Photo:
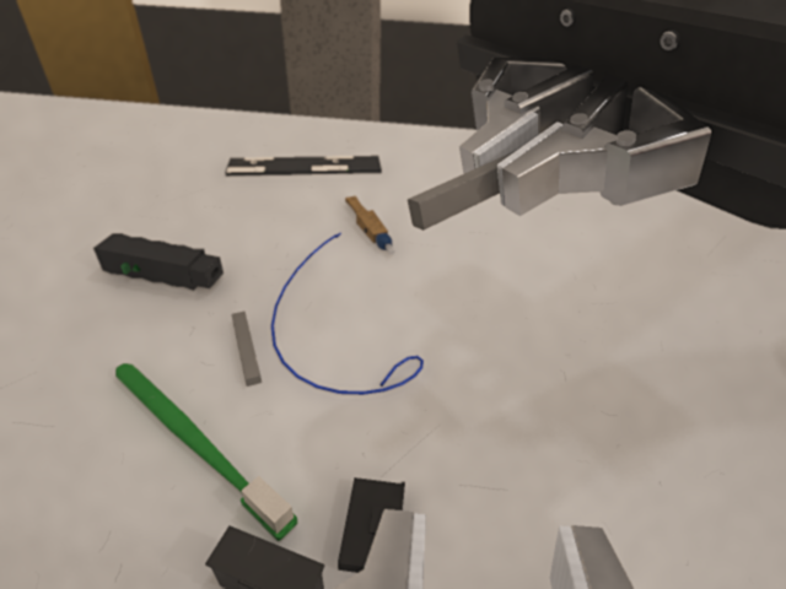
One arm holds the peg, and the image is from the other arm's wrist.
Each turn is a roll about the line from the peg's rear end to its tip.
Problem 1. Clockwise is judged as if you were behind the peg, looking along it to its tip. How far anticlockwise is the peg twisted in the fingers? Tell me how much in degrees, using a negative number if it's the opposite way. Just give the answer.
-14
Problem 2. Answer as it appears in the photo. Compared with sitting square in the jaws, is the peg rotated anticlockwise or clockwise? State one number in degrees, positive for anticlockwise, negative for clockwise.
14
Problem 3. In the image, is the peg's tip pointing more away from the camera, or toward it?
toward
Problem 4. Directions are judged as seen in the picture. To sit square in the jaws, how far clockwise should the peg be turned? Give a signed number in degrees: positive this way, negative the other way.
14
